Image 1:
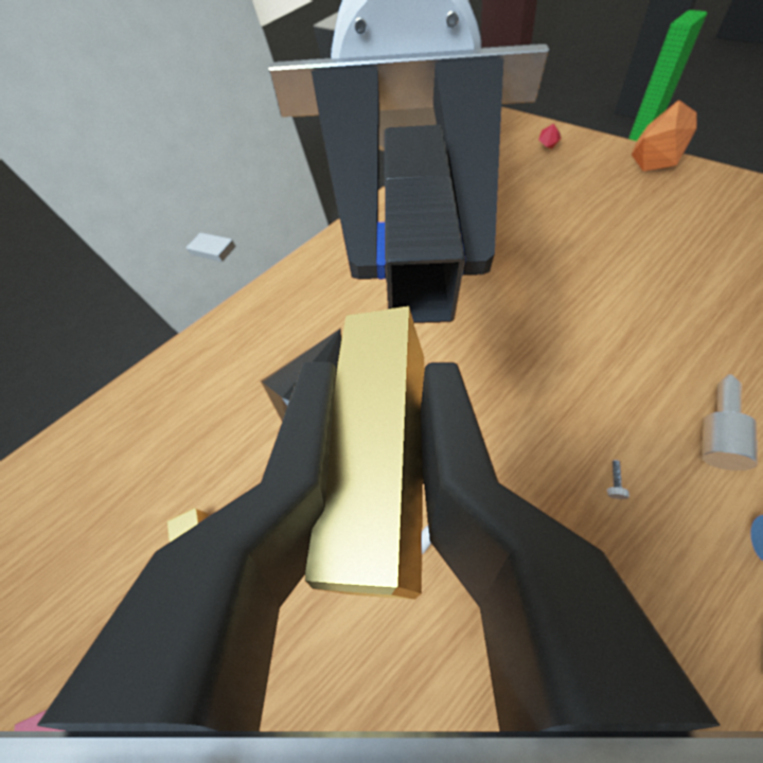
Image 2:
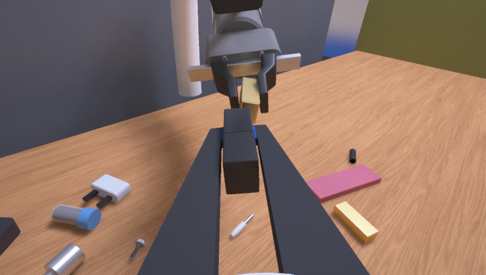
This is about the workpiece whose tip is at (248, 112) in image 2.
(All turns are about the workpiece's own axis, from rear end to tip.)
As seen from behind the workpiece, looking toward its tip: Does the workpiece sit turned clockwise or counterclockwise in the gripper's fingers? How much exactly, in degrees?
counterclockwise, 16 degrees
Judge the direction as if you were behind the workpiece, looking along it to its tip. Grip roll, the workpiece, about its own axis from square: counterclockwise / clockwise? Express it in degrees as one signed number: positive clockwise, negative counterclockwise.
-16
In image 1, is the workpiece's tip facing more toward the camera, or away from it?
away
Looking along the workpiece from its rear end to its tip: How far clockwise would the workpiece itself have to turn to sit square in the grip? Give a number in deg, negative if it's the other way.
+16
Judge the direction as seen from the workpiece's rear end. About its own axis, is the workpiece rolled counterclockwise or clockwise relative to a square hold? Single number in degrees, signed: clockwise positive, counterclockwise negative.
-16
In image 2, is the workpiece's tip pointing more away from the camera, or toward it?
toward
